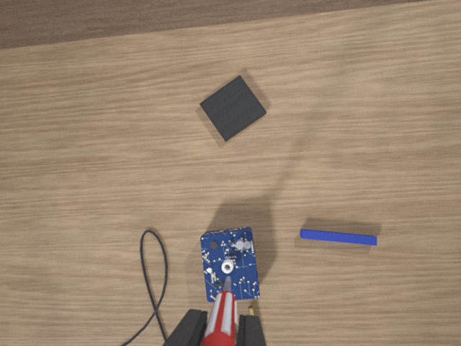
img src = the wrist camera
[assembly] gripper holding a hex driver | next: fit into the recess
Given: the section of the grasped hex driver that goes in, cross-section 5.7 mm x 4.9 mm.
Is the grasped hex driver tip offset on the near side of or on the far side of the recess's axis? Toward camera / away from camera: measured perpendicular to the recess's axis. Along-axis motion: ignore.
Far side
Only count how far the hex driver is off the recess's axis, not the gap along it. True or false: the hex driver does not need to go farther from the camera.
True
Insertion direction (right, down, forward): [0.09, 0.06, 0.99]
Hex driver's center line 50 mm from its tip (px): [226, 291]
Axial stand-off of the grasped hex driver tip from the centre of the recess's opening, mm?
Hard to tell from this far: roughly 0 to 8 mm. A closer look would help.
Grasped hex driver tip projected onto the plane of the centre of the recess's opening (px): [228, 278]
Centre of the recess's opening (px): [227, 267]
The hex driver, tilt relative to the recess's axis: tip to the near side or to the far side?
Far side
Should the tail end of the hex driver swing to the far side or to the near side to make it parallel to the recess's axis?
Far side
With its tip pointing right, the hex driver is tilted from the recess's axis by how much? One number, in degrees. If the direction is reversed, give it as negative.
-1
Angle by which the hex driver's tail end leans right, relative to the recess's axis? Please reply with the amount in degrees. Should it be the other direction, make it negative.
1
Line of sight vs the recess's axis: 19°
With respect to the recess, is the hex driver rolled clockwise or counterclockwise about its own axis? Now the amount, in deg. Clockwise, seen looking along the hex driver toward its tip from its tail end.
Can't tell exactly from this view: probably between 15° clockwise and 24° counterclockwise. A closer look or another angle would help.
